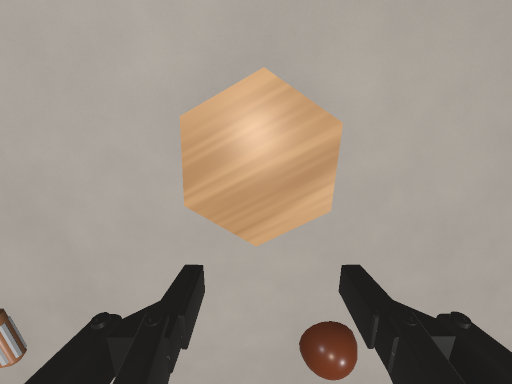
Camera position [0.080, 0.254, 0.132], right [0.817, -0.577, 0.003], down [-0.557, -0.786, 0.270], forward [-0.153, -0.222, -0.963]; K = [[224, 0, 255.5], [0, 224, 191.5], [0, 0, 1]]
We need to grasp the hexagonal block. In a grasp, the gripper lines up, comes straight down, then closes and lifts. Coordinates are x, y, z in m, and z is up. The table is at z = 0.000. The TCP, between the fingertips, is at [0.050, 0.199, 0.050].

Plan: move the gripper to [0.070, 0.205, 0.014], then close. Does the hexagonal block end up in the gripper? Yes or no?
No

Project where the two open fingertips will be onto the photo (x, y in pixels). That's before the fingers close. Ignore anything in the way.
[238, 213] and [341, 213]

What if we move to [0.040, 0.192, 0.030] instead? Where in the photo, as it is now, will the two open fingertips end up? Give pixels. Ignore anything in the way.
[204, 273] and [314, 273]

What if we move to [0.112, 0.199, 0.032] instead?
[317, 187] and [441, 186]

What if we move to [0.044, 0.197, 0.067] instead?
[182, 321] and [342, 321]

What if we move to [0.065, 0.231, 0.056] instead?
[177, 207] and [338, 207]
